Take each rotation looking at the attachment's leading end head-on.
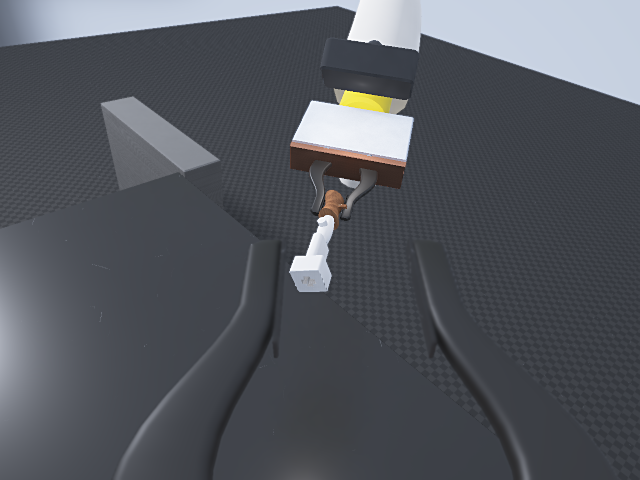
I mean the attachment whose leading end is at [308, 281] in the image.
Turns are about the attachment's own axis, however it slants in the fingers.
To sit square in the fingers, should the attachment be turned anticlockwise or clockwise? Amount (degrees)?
clockwise, 21 degrees
